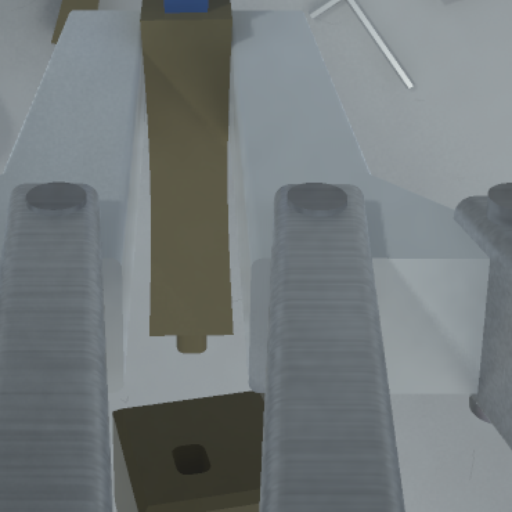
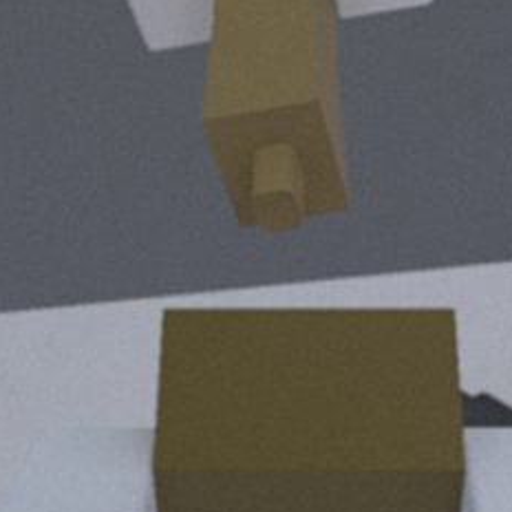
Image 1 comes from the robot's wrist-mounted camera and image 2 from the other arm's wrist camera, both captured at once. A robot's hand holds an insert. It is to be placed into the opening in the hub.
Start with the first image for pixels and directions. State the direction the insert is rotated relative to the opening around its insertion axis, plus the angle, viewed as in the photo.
clockwise, 12°
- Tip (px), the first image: [191, 342]
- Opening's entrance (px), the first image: [191, 459]
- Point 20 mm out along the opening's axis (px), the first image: [191, 323]
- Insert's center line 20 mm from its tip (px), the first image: [189, 196]
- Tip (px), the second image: [278, 211]
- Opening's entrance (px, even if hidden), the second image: [274, 369]
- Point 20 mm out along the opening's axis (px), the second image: [276, 186]
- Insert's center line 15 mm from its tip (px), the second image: [277, 88]
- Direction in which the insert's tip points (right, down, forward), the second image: [0.01, 0.78, -0.63]
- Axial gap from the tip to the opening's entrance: 17.2 mm
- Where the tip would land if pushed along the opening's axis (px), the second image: [276, 371]
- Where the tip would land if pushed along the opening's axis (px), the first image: [191, 458]
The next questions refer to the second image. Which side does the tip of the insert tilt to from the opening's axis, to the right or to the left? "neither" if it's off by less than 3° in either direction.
neither
